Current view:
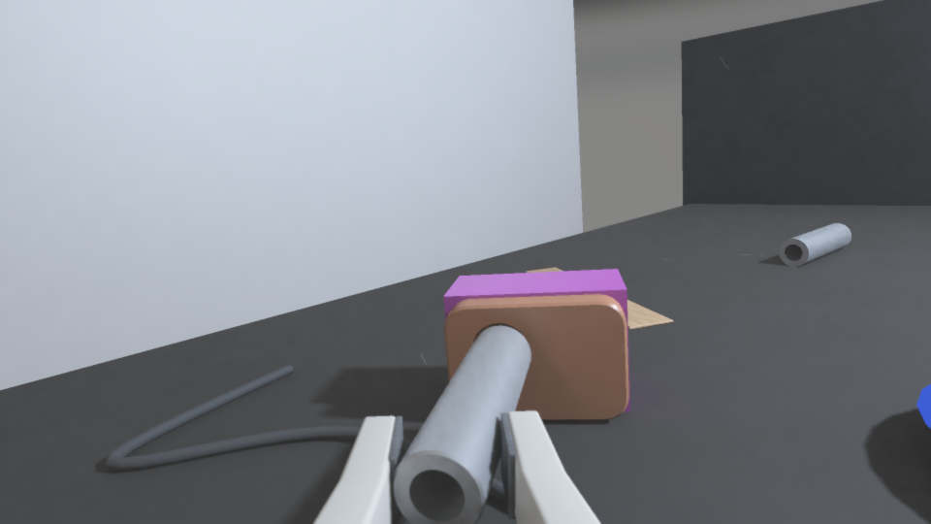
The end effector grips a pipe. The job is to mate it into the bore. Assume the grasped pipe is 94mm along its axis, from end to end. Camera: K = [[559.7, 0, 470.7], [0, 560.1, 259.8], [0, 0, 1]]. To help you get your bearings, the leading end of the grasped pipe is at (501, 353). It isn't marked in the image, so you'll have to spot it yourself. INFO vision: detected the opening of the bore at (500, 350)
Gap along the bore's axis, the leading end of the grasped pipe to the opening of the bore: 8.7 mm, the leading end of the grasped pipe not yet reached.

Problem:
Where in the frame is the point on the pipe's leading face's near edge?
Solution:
(509, 327)
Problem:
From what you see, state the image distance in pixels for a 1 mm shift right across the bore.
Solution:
2.4
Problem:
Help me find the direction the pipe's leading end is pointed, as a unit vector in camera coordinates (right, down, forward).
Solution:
[0.22, -0.22, 0.95]
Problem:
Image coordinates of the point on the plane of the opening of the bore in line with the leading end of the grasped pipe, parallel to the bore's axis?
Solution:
(503, 346)
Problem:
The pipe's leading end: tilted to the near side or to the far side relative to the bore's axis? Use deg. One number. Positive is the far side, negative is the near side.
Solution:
-2
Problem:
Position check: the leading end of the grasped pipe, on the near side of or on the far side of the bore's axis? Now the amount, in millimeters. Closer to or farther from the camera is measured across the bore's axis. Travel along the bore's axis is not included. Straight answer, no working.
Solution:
Near side, 2 mm
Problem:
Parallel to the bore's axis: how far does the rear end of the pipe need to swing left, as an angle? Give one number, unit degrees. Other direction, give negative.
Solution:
-3
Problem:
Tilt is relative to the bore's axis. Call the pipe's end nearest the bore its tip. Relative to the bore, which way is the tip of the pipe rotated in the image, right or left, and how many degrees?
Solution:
Right, 3 degrees
